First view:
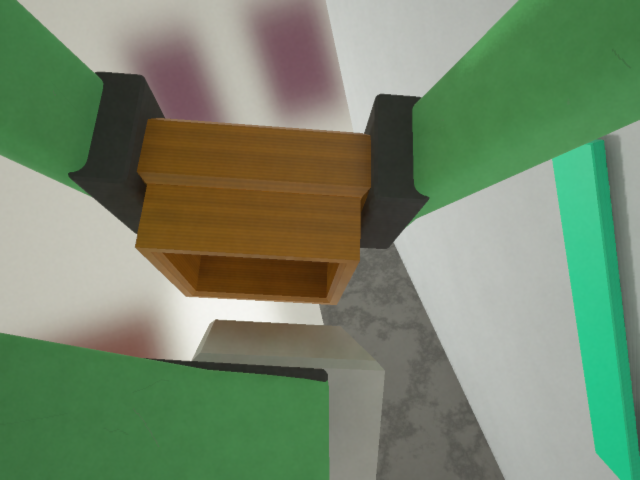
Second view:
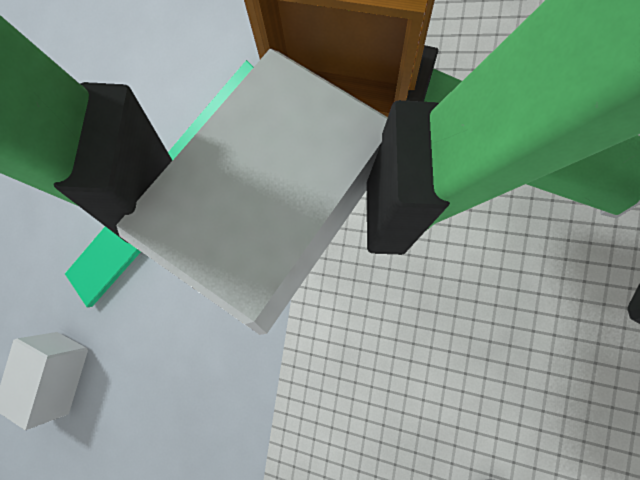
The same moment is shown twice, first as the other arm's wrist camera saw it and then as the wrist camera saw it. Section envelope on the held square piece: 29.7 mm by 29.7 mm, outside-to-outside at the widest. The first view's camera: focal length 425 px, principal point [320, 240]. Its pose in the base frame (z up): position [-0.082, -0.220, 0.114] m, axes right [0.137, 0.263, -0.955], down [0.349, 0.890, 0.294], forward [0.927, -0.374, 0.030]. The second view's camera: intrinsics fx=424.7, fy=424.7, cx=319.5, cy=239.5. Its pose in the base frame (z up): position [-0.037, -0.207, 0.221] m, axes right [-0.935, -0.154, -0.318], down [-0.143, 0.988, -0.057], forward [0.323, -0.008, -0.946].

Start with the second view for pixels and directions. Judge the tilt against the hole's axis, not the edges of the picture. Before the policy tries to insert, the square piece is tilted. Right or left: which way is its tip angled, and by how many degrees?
Right, 20 degrees
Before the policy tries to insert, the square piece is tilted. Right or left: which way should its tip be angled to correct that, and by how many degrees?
Left, 20 degrees
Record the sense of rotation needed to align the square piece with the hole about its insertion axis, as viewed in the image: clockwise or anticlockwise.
anticlockwise
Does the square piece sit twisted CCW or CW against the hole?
It sits twisted 7° CW.
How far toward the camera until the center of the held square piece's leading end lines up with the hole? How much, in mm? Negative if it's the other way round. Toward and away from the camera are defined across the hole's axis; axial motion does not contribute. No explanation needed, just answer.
5.7
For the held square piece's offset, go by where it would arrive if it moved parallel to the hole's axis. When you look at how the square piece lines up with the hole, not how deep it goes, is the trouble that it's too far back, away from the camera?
Yes
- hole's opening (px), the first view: [256, 282]
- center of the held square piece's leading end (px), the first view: [284, 336]
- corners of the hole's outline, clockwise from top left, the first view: [157, 253], [341, 264], [326, 302], [195, 295]
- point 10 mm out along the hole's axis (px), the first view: [251, 333]
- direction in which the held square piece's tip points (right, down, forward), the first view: [0.09, -1.00, 0.01]
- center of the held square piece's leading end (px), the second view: [329, 121]
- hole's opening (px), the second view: [332, 66]
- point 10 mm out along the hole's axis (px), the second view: [321, 102]
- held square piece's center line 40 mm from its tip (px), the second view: [223, 259]
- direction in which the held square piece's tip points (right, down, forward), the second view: [0.56, -0.79, 0.26]
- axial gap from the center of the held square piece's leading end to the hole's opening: 10.5 mm
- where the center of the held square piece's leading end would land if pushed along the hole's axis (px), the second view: [339, 85]
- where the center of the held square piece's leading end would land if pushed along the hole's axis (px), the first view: [287, 282]
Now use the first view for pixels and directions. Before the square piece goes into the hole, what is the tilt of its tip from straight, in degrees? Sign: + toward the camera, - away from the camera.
+20°
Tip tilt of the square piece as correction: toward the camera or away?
As correction, the tip should be tilted 20° away from the camera.
